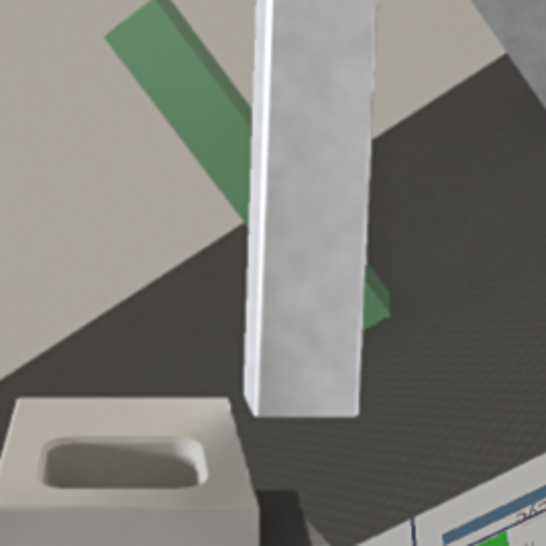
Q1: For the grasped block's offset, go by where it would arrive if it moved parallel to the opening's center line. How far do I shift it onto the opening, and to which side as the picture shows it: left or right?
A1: 23.7 mm to the left
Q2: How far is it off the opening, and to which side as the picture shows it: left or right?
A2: 23.7 mm to the right
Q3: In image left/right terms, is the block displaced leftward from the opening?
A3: No
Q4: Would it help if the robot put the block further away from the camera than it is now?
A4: No
